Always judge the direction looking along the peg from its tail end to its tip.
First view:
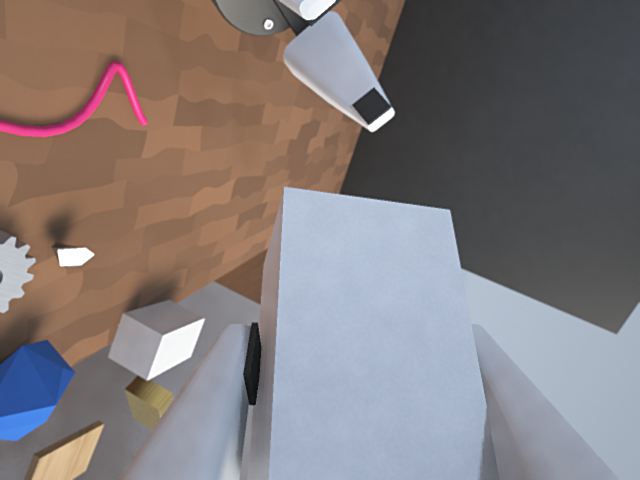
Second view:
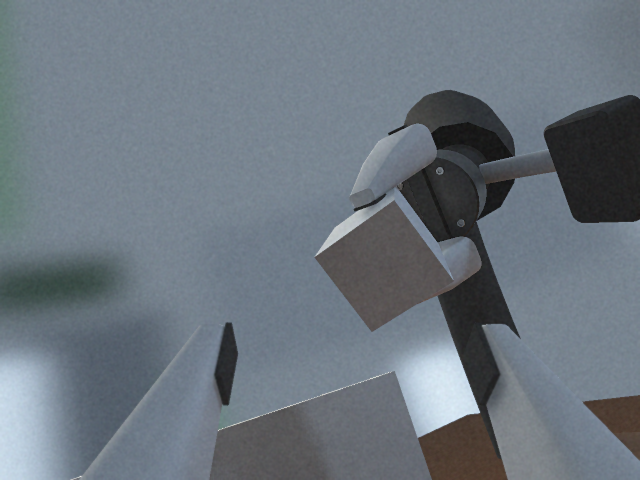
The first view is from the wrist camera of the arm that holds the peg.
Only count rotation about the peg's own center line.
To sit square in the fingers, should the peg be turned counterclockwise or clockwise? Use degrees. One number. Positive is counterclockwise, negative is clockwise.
+13

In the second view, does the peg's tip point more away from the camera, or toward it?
toward
